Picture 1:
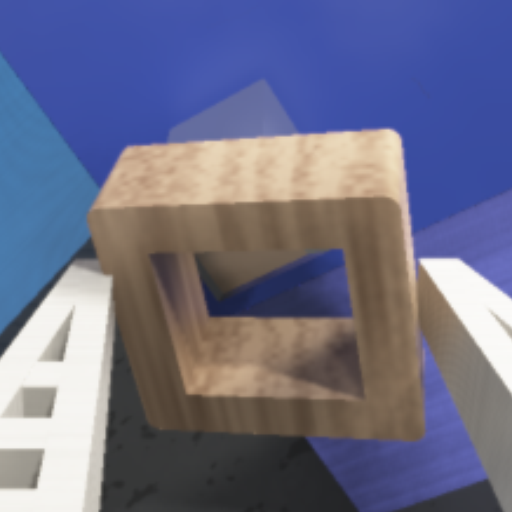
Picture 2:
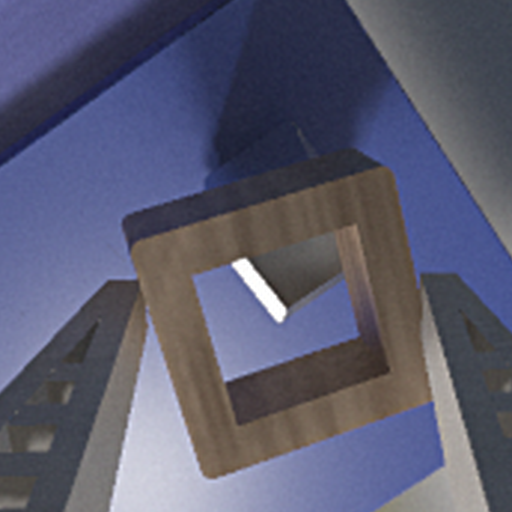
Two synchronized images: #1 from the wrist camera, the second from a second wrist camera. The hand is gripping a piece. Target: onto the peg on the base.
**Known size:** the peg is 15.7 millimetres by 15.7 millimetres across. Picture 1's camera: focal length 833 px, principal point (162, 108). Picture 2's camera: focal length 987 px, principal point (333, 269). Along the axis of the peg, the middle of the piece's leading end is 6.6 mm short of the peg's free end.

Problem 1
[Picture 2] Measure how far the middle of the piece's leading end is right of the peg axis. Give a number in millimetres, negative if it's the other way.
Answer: -4.4

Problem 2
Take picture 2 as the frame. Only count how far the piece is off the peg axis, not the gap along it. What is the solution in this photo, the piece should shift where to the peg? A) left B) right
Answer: B
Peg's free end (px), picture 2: (297, 251)
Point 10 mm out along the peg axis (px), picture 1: (236, 287)
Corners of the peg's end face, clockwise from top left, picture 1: (171, 221), (257, 177), (307, 254), (223, 293)
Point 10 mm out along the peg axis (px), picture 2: (307, 283)

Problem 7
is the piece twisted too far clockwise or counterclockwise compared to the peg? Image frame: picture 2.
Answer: clockwise

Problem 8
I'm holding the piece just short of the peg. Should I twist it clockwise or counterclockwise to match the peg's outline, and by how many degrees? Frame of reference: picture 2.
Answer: Counterclockwise, 21.4 degrees.
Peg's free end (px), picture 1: (239, 237)

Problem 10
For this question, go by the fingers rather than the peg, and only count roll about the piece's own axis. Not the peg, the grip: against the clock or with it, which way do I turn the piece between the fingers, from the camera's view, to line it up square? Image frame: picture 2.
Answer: with

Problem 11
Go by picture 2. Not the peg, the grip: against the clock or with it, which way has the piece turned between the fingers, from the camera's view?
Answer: against
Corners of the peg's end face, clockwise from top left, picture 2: (232, 242), (309, 189), (360, 259), (285, 310)
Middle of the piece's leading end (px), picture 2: (271, 292)

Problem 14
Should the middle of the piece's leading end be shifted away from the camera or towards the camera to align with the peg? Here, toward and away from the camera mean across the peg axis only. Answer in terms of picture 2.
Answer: Towards

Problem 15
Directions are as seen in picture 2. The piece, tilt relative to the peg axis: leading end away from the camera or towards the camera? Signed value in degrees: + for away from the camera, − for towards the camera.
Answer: 3.6

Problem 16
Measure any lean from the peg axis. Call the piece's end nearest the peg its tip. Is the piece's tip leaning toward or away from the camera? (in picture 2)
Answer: It's leaning away from the camera.
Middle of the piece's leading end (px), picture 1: (274, 252)
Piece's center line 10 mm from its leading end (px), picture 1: (261, 314)
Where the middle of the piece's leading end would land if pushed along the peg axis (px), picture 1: (273, 221)
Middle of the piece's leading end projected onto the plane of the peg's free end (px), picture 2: (266, 271)

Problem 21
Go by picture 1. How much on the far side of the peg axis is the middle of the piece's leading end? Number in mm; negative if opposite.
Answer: -2.4

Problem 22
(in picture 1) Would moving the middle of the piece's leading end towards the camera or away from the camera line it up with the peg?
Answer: Away

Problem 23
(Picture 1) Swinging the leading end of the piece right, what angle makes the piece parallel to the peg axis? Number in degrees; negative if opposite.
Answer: -7.8

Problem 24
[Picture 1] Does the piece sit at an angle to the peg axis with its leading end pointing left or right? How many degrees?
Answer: Right, 7.8°

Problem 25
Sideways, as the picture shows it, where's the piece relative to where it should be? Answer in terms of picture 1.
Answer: Too far right

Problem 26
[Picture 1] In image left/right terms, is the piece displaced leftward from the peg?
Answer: No
